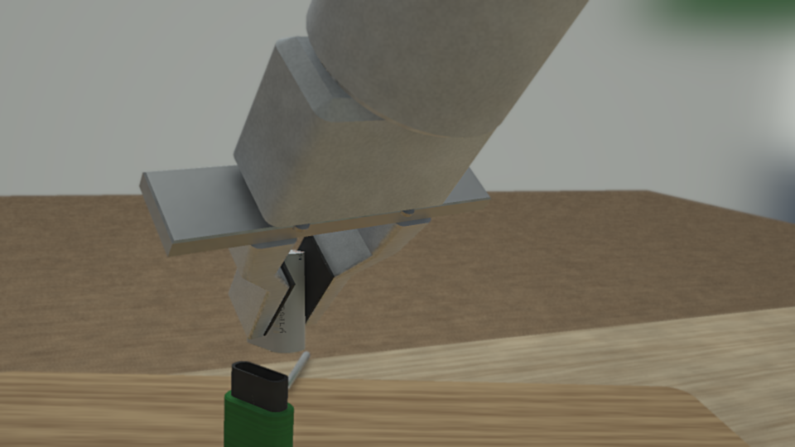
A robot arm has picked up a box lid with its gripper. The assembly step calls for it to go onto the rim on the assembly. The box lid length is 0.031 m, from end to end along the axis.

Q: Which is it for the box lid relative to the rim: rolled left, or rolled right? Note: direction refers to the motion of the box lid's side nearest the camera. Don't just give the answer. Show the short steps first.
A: Across its leading end, its midline runs from [259, 347] to [290, 343]
Matched to the rim, that would run from [263, 348] to [286, 342]
So it's rolled about 19° left
Answer: left
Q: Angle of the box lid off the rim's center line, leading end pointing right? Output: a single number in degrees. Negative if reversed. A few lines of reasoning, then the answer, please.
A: Leading end at [275, 345]
10 mm back along its center line: [274, 314]
If it were straight, that would be at [276, 315]
The difference has a component of 1.3 px left
At about 3.16 px/mm, that's 1.3 / 3.16 = 0.4 mm
Its back end leans asin(0.4 / 10) = 2° that way, so its leading end points right
Answer: 2
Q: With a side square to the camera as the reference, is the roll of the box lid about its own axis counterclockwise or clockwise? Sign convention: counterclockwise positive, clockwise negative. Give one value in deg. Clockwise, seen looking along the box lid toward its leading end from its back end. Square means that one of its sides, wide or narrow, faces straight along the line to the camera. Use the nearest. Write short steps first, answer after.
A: Across its leading end, its midline runs from [259, 347] to [290, 343]
Square to the camera, that would run from [257, 346] to [292, 344]
So it's rolled about 29° counterclockwise
Answer: 29
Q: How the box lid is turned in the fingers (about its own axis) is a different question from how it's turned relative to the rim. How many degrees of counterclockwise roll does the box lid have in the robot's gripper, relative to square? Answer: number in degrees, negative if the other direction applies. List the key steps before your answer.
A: Across its leading end, its midline runs from [259, 347] to [290, 343]
Square in the fingers, that would run from [259, 347] to [290, 343]
So it's rolled about 0°
Answer: 0
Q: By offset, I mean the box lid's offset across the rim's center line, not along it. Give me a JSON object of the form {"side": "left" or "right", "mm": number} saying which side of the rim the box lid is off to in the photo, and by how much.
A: {"side": "right", "mm": 4.8}
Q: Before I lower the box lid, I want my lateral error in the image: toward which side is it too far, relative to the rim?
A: The right.
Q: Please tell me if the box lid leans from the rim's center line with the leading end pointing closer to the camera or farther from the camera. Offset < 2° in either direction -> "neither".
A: closer
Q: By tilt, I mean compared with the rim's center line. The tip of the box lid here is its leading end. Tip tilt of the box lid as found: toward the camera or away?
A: As found, the tip is tilted 9° toward the camera.
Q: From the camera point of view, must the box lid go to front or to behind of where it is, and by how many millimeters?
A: To behind, 3.8 mm
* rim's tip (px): [259, 371]
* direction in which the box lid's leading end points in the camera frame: [0.00, 1.00, 0.05]
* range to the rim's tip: 24.7 cm
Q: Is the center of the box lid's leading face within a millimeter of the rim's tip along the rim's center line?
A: no
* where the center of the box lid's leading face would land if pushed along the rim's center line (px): [274, 375]
